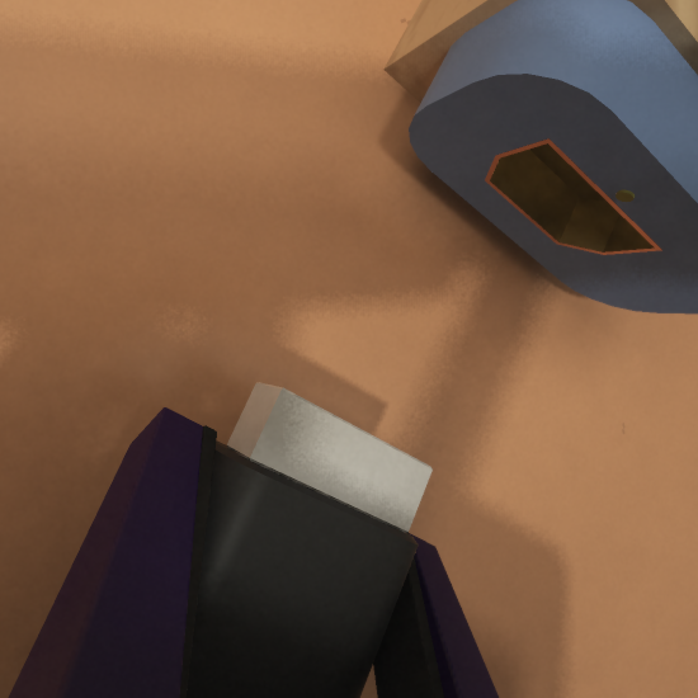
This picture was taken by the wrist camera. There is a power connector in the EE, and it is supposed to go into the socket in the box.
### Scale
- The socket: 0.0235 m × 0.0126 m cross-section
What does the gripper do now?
Tilt the power connector's rear end 3.4 deg to the left, pivoting on its tip. Shift the power connector 13.9 mm to the right and 5.6 mm away from the viewer. Then guide it straight in.
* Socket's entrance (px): [562, 206]
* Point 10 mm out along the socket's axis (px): [533, 266]
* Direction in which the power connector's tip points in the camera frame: [0.42, -0.88, 0.21]
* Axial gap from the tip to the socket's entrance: 41.5 mm
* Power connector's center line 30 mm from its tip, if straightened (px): [218, 654]
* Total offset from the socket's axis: 15.0 mm
